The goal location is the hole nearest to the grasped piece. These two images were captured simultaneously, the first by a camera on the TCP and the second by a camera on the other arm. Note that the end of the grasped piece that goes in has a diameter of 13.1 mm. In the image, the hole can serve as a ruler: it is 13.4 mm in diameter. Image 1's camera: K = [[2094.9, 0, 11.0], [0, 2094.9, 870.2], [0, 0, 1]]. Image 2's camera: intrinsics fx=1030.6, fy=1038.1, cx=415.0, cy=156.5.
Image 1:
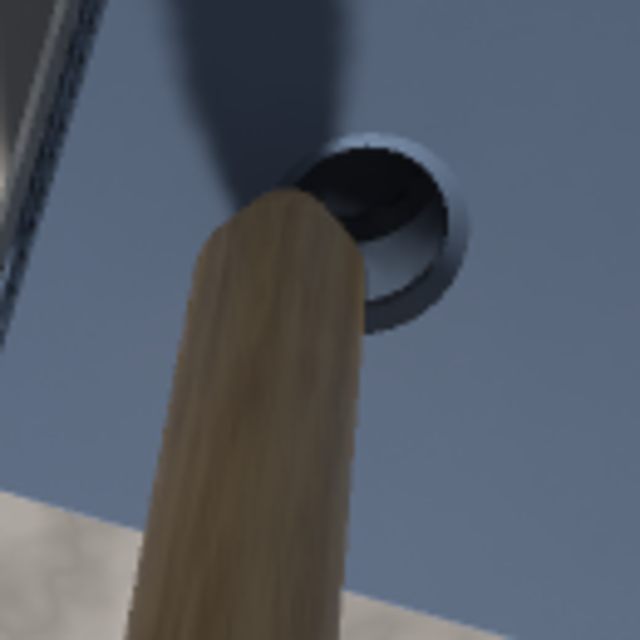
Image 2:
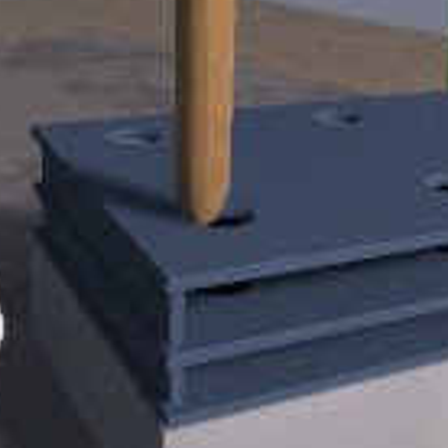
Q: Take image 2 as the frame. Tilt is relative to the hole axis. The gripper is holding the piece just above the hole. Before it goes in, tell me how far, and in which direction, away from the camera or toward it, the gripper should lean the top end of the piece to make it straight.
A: 8 degrees, away from the camera
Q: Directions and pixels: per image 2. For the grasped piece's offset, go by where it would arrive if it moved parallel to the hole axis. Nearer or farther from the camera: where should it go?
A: farther
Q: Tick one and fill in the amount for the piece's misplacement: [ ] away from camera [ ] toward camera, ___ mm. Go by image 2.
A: Toward camera, 3 mm
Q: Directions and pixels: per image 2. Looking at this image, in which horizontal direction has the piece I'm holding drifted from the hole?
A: To the left.
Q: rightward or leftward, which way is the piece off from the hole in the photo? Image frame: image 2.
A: leftward
